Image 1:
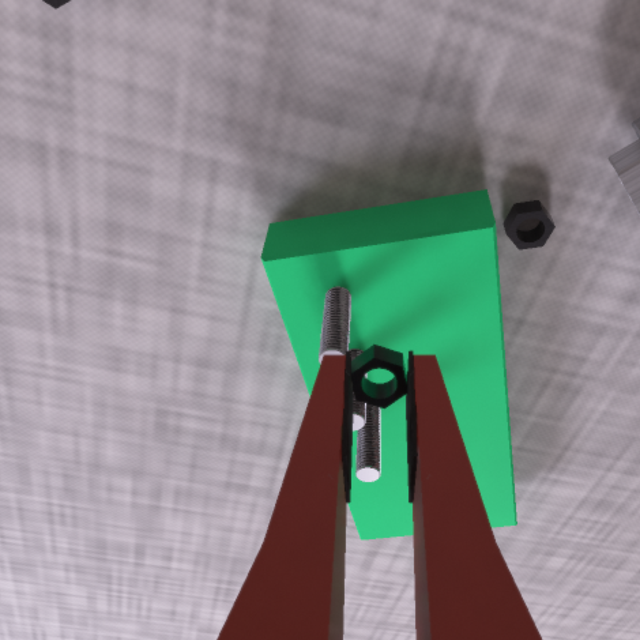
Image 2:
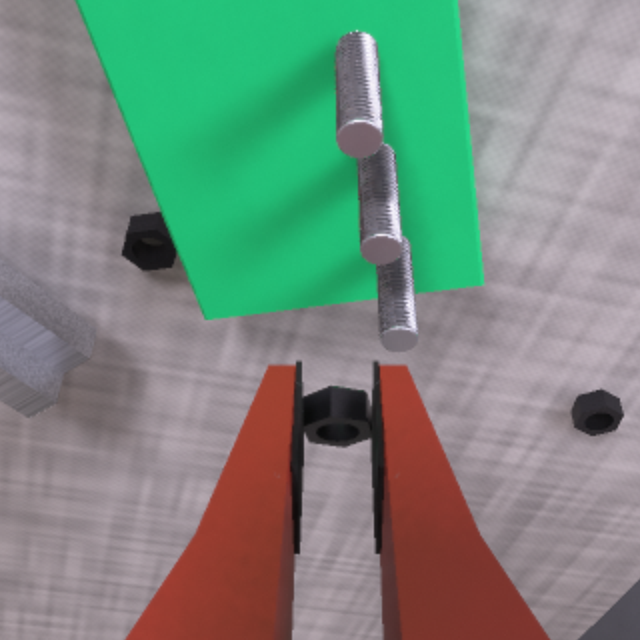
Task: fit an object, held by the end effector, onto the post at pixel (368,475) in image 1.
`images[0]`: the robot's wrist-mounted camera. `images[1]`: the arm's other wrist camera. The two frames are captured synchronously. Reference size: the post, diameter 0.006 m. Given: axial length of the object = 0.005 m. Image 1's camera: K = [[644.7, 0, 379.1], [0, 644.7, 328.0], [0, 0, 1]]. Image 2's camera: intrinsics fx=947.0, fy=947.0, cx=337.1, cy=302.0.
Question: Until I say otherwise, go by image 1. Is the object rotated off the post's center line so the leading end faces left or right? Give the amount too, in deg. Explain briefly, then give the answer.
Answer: Leading end at (379, 368)
10 mm back along its center line: (379, 399)
If it were straight, that would be at (379, 408)
The difference has a component of 0.4 px left
At about 5.78 px/mm, that's 0.4 / 5.78 = 0.1 mm
Its tail end leans asin(0.1 / 10) = 1° that way, so its leading end points right
So: 1° right
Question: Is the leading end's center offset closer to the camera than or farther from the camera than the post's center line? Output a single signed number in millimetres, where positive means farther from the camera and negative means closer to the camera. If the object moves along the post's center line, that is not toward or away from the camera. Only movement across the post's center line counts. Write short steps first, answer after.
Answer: Image 1: leading end at (379, 368), post at (368, 475)
Image 2: leading end at (337, 401), post at (359, 140)
Let g be the gap along the axis, d the offset away from image 1's camera, and s the offset to the right in image 1
s ≈ 2.1 mm
In image 1 it looks -19.3 mm out along the axis: 0.8 g + 0.6 d = -19.3
In image 2 it looks 38.3 mm out along the axis: 0.59 g - 0.81 d - 0.05 s = 38.3
Solving: g = 7.4 mm, d = -42.0 mm
So: -42.0
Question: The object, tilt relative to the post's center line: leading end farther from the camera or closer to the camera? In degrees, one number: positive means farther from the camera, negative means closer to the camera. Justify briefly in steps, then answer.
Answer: Leading end at (379, 368)
10 mm back along its center line: (379, 399)
If it were straight, that would be at (379, 408)
The difference has a component of 8.2 px closer to the camera
At about 3.99 px/mm, that's 8.2 / 3.99 = 2.1 mm
Its tail end leans asin(2.1 / 10) = 12° that way, so its leading end points farther from the camera
So: 12
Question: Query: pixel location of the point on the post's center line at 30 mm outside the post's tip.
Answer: (365, 596)
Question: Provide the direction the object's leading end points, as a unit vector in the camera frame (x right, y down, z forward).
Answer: [0.01, -0.47, 0.88]
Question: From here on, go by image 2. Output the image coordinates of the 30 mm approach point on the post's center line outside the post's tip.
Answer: (365, 316)
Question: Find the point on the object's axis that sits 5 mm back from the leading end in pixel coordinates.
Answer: (337, 431)
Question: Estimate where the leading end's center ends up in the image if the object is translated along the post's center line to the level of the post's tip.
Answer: (337, 362)
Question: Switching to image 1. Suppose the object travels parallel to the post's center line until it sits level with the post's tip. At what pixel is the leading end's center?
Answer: (379, 341)
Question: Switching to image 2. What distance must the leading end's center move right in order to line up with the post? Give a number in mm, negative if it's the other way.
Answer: 3.5
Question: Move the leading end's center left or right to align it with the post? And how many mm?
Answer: 3.5 mm right
